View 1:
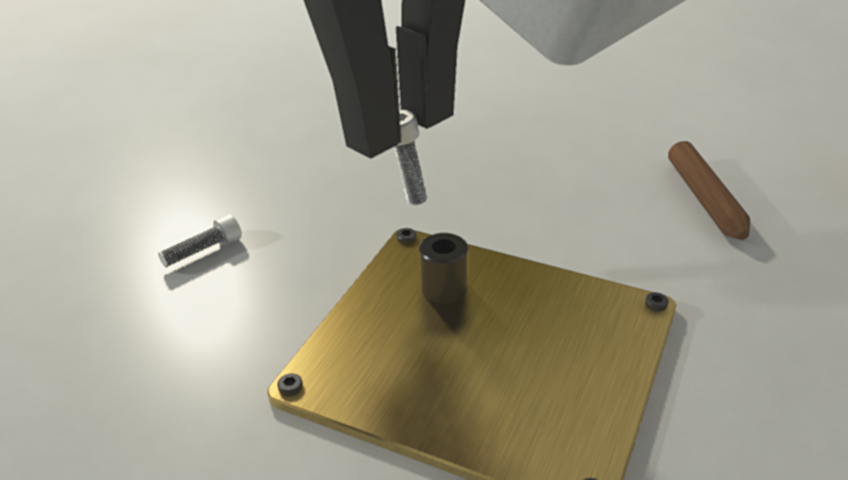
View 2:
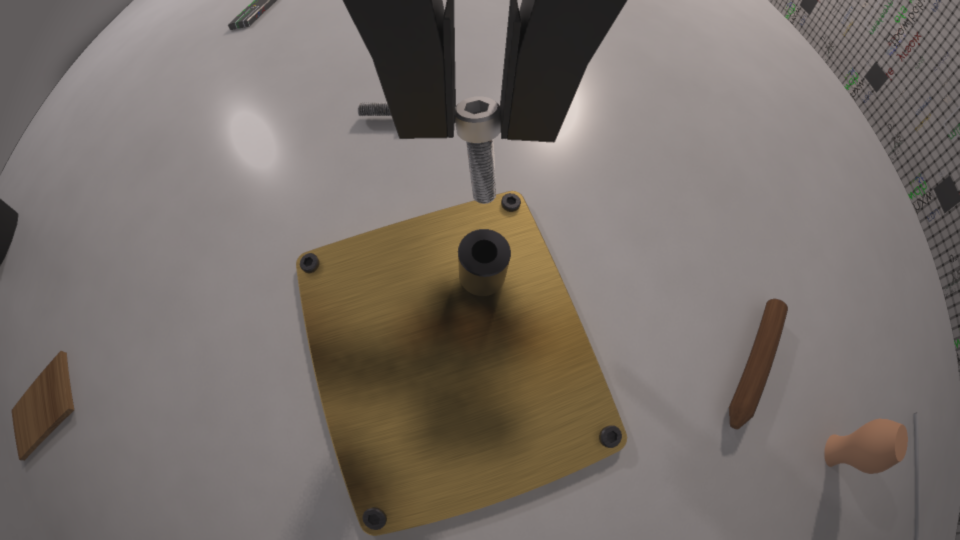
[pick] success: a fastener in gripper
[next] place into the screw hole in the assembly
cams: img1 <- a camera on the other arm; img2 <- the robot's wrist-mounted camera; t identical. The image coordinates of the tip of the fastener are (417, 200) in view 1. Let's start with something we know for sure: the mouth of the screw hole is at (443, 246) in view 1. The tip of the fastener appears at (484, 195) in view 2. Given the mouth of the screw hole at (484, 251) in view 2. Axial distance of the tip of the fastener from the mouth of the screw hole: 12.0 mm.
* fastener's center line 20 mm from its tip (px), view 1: (403, 139)
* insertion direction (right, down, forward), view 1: [0.02, 0.79, 0.61]
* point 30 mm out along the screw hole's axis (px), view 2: (491, 183)
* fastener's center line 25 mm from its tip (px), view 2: (477, 113)
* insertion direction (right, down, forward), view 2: [-0.03, 0.39, 0.92]
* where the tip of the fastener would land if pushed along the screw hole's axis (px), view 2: (482, 220)
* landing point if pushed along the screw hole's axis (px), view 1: (418, 233)
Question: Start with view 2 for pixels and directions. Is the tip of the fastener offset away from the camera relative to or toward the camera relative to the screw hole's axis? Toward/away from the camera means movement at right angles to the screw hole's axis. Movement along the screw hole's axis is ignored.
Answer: away
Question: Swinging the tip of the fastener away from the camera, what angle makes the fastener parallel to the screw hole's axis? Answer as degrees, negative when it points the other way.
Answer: 7
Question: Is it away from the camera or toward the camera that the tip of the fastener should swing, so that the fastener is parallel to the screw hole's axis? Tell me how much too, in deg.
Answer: away, 7°
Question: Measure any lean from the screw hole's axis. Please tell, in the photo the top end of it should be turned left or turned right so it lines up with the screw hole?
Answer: right
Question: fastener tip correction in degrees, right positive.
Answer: -6
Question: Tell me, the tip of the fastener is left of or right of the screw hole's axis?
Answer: left
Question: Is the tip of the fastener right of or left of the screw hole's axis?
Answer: left
